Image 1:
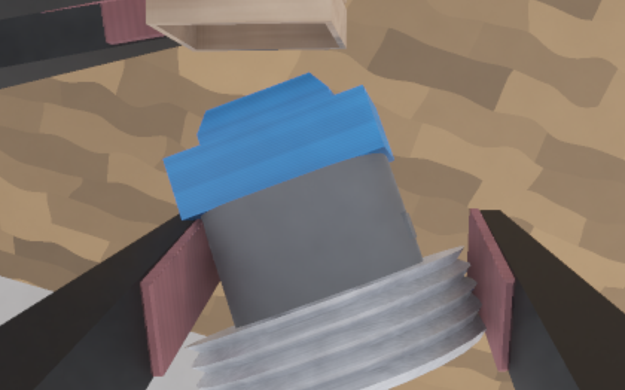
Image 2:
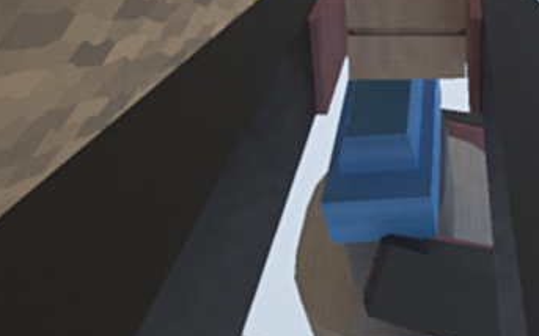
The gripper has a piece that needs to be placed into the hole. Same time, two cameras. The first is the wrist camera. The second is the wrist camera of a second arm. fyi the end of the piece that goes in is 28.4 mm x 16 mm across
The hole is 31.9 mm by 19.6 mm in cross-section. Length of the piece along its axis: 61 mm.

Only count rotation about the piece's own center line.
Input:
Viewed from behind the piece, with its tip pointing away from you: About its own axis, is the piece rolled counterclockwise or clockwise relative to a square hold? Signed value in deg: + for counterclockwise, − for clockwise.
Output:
7
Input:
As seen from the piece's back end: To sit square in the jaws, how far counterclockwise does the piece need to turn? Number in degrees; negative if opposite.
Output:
-7
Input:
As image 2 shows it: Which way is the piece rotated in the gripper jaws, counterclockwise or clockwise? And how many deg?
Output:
Clockwise, 7°
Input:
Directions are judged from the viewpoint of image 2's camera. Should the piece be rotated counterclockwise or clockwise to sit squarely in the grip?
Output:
Counterclockwise
